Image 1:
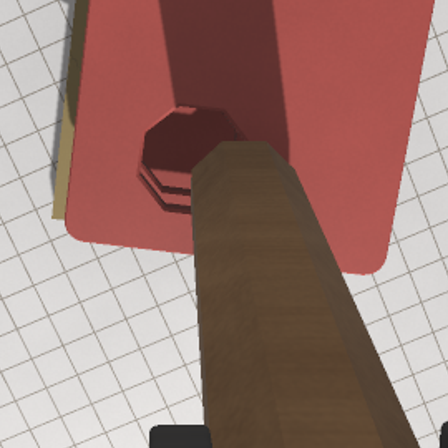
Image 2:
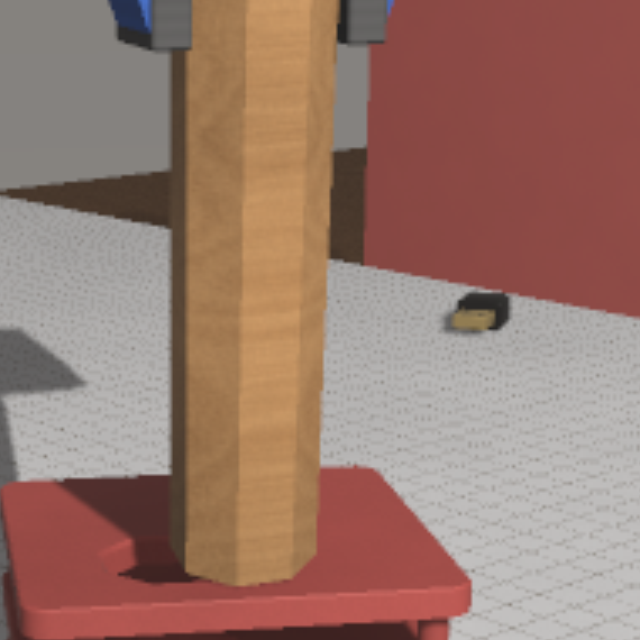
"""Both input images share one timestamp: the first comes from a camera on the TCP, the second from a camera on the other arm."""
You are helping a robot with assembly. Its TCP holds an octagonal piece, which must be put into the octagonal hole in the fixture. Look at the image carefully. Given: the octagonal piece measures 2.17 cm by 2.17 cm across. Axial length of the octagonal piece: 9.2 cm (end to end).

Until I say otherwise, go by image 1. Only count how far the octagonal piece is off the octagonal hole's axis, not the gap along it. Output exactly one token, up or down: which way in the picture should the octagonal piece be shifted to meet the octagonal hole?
up
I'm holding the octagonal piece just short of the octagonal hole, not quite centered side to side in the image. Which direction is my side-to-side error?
Rightward.
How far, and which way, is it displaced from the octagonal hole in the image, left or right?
10.1 mm right
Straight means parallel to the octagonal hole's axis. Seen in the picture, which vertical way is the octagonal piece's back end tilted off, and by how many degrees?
Down, 10.3°
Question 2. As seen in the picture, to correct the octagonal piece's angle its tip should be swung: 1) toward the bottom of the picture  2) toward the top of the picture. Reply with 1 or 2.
1
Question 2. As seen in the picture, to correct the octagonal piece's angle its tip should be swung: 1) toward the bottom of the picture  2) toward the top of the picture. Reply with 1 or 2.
1
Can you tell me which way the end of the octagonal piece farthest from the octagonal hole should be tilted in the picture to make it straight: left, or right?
Right
